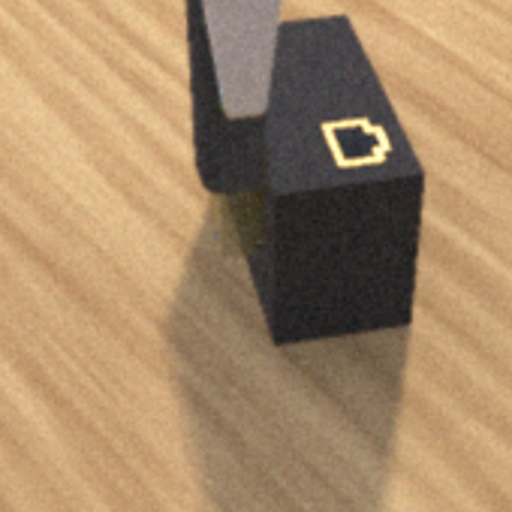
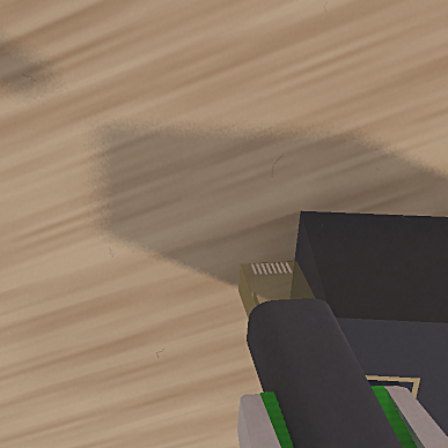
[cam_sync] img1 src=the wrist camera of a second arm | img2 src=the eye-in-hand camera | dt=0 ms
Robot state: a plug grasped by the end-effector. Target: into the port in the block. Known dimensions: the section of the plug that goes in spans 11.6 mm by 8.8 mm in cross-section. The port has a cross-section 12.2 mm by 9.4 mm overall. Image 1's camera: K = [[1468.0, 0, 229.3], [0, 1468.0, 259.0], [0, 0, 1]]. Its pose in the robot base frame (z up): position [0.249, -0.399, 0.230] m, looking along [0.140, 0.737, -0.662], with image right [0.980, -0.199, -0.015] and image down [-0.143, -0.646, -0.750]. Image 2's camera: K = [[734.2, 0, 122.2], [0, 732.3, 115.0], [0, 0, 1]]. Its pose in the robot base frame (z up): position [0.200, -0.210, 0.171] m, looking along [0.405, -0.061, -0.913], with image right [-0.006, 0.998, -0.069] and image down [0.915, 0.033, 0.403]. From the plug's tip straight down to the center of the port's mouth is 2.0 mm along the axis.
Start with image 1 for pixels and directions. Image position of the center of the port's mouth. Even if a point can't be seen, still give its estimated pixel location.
(353,142)

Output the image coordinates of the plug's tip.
(233,241)

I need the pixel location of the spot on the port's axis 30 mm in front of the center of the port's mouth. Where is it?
(359,20)

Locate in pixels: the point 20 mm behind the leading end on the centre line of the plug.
(229,150)

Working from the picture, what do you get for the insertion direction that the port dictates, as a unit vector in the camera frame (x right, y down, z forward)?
[0.01, 0.75, 0.66]

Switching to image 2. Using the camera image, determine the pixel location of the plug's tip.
(267,275)

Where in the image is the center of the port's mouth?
(382,392)

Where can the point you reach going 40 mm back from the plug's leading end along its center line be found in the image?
(333,432)

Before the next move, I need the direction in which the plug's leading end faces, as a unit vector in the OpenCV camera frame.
[-0.08, -0.41, 0.91]

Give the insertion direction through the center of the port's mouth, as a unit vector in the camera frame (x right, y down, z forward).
[0.07, -0.40, 0.91]

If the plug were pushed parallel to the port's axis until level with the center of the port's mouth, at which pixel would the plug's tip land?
(266,269)

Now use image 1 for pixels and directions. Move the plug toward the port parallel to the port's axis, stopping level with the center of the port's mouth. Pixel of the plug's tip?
(234,249)

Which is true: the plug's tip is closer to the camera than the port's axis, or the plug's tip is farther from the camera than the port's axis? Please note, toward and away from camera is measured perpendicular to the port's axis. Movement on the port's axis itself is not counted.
closer

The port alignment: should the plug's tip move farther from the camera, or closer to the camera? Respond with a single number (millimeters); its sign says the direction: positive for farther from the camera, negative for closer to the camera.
35.0

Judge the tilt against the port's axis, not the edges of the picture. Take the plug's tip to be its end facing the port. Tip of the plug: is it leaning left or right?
Right.

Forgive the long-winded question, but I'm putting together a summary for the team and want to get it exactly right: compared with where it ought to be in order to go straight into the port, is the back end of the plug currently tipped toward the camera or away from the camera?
Away

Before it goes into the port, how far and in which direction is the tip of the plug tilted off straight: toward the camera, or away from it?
8.2° toward the camera

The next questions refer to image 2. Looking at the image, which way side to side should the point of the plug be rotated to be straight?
Right

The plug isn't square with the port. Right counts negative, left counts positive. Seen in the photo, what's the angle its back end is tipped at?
-7.8°
